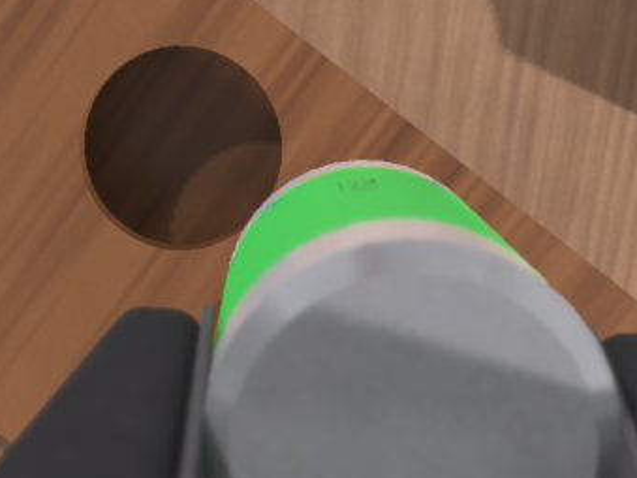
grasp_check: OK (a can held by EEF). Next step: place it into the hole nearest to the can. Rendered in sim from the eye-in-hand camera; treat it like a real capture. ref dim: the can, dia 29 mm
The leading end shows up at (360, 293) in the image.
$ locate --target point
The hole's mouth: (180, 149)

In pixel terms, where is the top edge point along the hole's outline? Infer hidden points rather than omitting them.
(180, 45)
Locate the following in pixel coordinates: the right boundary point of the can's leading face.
(476, 294)
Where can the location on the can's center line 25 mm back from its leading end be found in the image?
(376, 344)
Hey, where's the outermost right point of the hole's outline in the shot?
(282, 150)
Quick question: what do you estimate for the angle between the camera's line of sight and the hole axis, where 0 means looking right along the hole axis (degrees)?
6
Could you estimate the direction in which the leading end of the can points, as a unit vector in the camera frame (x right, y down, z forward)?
[0.05, -0.23, 0.97]
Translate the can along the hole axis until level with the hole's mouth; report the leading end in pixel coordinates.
(329, 196)
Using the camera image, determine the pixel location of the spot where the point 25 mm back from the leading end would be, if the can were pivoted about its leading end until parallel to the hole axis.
(376, 344)
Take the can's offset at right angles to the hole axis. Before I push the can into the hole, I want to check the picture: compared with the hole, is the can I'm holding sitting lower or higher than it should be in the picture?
lower
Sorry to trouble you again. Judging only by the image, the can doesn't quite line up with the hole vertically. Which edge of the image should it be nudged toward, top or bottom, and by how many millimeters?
Top, 7.6 mm
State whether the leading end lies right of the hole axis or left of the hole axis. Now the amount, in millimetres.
25.0 mm right
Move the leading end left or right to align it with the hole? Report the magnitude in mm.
25.0 mm left
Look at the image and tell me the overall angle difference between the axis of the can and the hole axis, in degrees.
0
